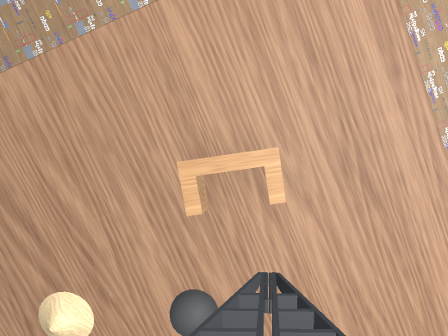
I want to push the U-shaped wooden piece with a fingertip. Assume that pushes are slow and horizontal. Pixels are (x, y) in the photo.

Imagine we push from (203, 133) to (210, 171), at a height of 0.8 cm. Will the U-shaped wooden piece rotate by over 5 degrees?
Yes.

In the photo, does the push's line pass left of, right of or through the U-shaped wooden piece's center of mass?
Left of it

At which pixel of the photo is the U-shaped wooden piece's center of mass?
(232, 173)
